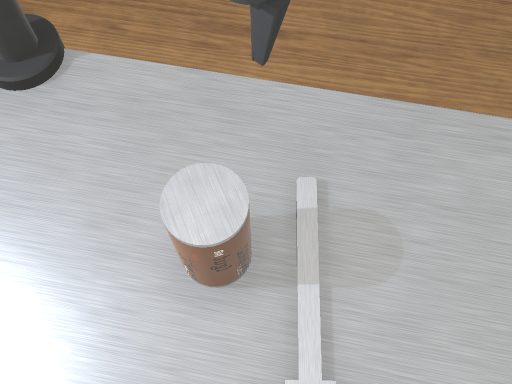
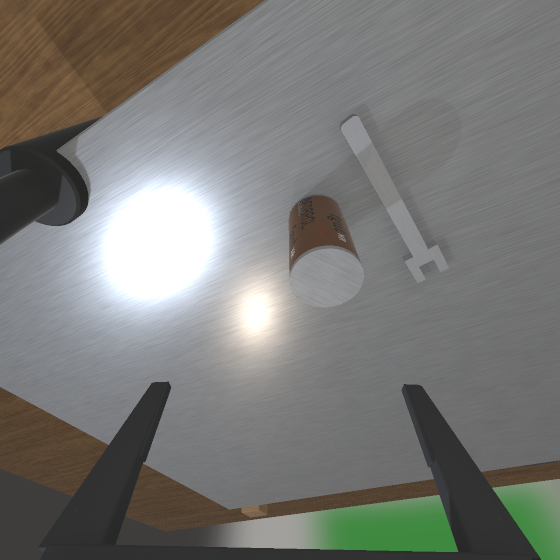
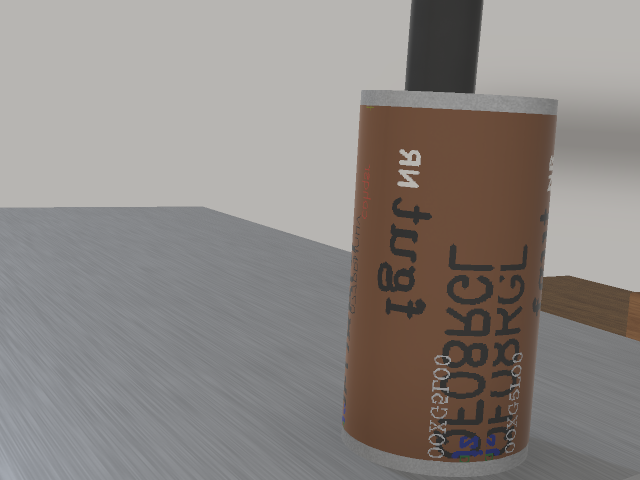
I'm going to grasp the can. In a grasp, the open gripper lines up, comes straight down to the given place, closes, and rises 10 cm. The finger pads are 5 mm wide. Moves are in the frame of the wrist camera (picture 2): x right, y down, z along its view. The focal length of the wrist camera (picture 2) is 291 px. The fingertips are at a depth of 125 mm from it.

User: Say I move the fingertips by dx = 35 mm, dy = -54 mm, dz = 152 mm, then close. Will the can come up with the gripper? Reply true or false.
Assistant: true

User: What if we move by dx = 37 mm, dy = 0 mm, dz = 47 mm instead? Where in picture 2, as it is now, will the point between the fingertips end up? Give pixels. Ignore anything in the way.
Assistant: (347, 356)

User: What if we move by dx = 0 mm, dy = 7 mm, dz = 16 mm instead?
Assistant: (284, 388)

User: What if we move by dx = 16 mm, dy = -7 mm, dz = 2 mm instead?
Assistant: (322, 367)
